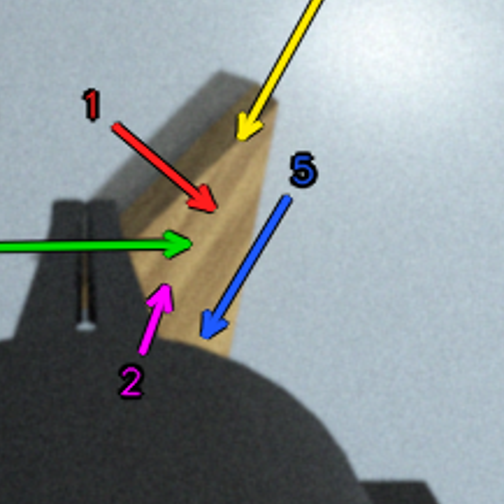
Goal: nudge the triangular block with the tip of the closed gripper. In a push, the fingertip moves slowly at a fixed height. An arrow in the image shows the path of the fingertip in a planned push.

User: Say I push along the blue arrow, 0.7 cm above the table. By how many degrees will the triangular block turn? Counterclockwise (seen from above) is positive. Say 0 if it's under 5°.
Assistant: -12
